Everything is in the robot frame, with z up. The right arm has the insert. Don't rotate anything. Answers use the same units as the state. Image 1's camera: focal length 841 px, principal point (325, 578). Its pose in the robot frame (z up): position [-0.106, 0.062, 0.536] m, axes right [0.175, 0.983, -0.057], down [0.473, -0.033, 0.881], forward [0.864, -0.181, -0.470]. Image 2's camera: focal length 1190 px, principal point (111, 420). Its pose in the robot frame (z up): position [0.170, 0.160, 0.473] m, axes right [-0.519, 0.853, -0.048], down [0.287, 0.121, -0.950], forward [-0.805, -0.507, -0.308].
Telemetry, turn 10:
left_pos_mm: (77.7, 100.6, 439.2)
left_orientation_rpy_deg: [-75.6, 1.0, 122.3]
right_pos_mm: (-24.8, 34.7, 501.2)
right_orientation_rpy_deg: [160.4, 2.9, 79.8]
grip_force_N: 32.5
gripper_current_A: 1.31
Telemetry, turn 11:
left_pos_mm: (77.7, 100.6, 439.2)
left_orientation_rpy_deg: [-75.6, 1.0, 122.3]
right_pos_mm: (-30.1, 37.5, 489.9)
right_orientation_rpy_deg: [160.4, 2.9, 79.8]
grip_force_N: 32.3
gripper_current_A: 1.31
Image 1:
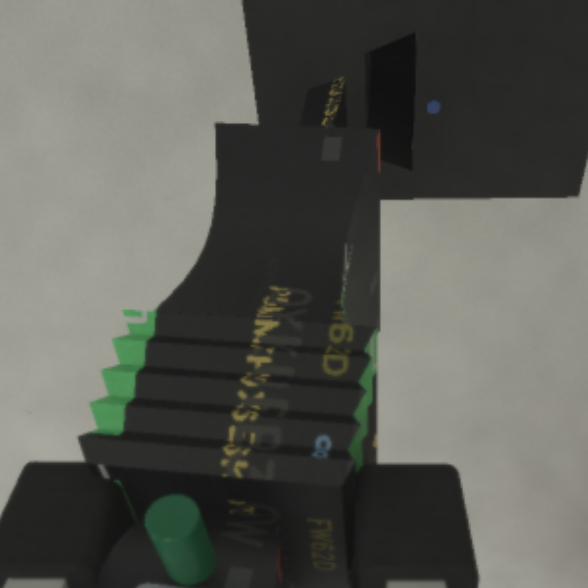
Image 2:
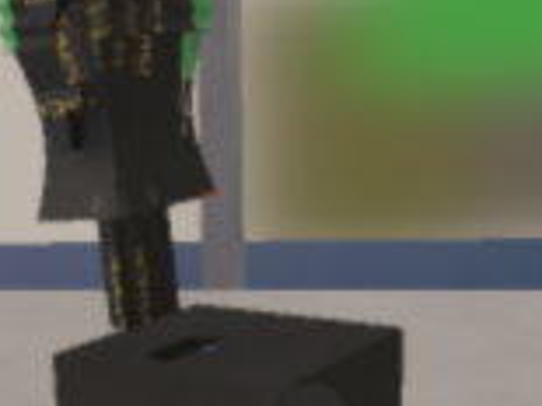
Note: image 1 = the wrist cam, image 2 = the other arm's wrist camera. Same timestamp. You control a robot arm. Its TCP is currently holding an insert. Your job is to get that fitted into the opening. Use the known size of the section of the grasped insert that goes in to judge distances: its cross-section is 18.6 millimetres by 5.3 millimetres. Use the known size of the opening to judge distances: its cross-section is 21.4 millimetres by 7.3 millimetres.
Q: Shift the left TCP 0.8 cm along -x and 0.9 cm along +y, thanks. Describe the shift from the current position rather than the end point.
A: (-8.0, 9.0, 0.0)
